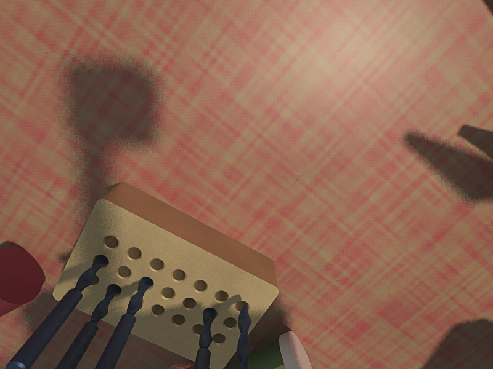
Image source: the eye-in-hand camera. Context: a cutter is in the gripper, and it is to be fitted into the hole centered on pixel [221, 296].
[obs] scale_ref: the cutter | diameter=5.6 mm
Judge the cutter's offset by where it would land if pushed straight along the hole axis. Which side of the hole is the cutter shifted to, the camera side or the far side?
The camera side, 0.9 mm.
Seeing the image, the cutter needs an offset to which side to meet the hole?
The left
